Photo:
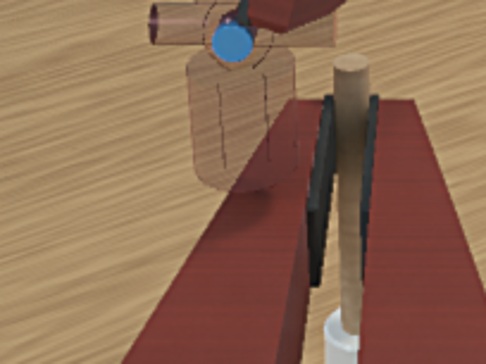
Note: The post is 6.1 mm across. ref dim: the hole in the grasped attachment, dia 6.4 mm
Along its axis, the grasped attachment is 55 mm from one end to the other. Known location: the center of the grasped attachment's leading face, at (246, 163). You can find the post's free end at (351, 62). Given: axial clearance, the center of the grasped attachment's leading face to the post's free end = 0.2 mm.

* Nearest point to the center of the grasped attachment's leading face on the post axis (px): (351, 61)
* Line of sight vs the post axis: 62°
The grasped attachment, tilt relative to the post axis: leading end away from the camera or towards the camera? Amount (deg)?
0°
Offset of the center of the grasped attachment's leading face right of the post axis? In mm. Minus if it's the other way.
-16.4
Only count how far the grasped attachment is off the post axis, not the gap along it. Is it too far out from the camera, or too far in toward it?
Too far in toward the camera, 28.3 mm.
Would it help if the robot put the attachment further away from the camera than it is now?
Yes
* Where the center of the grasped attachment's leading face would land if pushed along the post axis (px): (247, 164)
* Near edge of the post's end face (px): (352, 70)
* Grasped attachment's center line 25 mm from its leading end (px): (236, 1)
